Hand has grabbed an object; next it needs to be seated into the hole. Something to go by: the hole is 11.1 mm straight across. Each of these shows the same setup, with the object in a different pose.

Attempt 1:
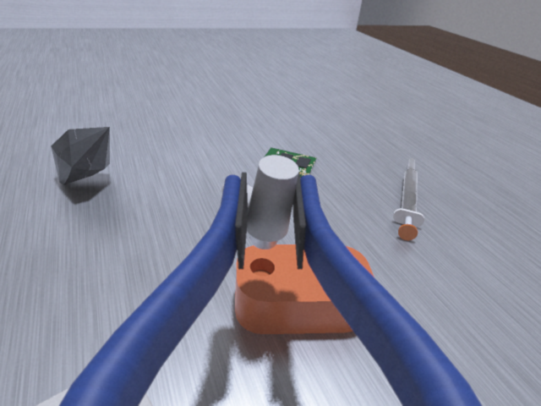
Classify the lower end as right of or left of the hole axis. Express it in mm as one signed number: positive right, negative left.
-1

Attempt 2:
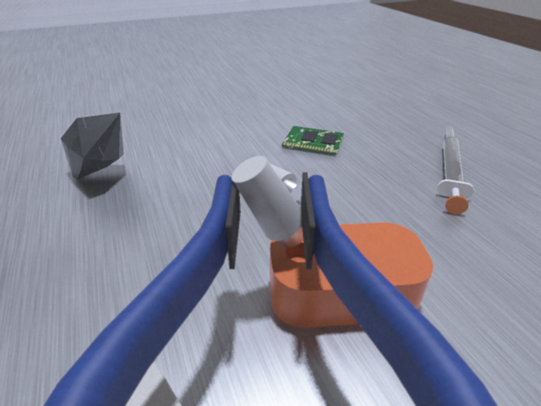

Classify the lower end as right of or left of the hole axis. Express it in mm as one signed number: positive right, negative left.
-3

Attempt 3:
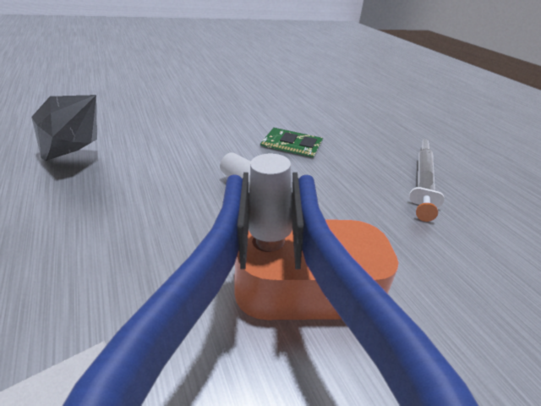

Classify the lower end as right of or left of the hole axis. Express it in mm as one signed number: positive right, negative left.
1

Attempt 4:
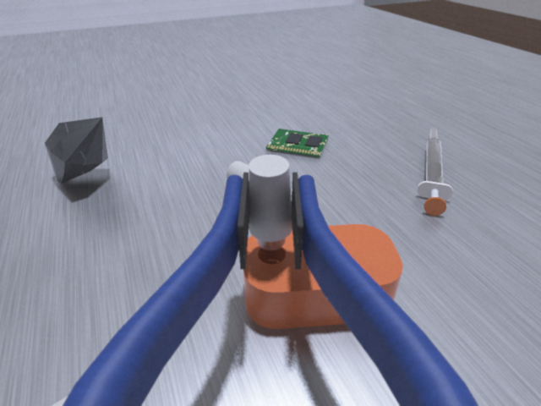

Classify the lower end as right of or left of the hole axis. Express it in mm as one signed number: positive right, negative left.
0

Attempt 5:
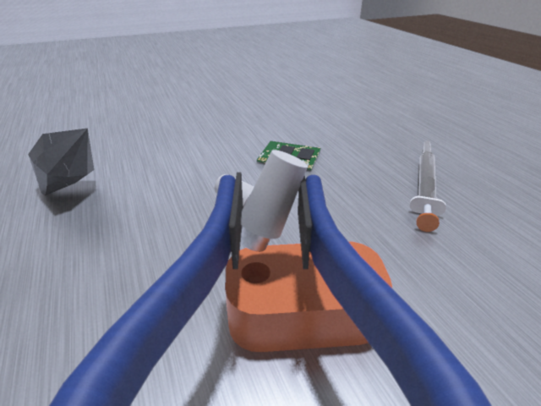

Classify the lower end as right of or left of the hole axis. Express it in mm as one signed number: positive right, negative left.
-1

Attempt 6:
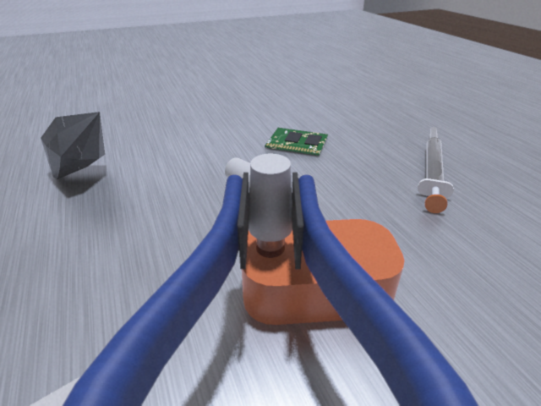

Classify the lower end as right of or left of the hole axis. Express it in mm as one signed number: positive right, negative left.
0

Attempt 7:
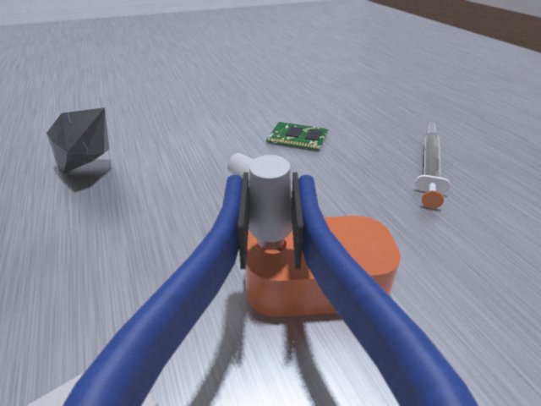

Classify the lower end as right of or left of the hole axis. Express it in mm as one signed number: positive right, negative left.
-1

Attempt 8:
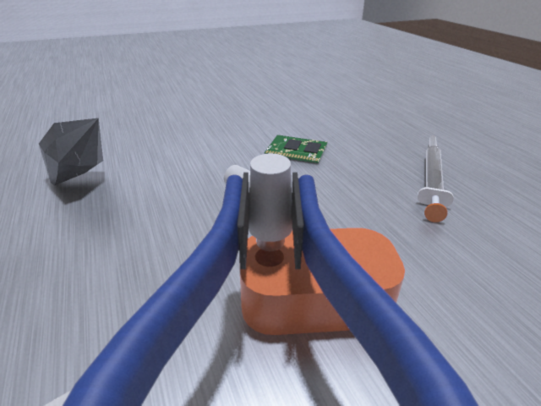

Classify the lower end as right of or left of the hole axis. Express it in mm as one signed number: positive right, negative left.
0
